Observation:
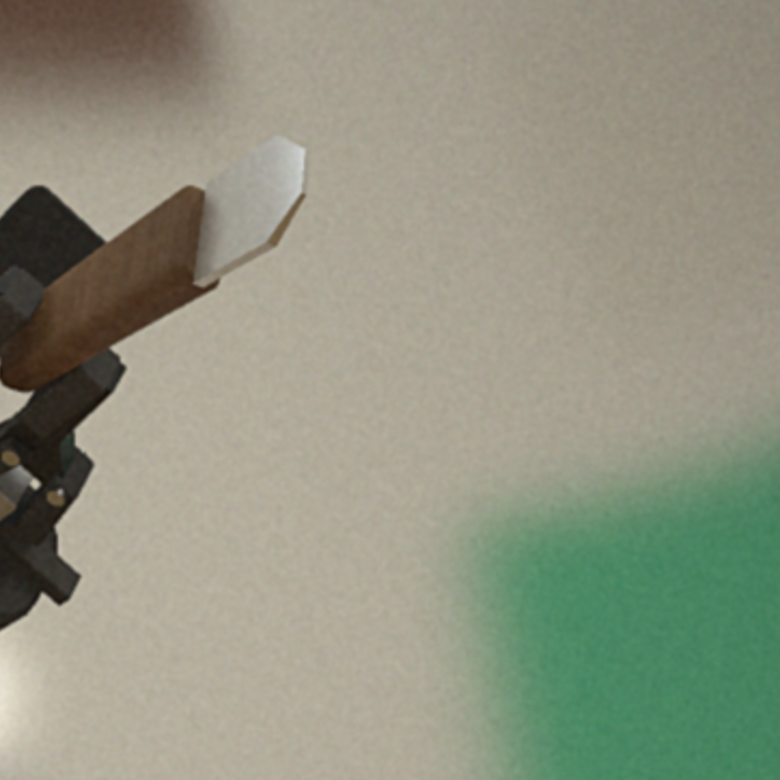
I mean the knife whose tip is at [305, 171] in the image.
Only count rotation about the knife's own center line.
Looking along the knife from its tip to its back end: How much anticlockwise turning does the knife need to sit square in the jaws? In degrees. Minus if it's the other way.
-26

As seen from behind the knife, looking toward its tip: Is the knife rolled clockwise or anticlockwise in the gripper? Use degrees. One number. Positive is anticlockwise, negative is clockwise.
-26
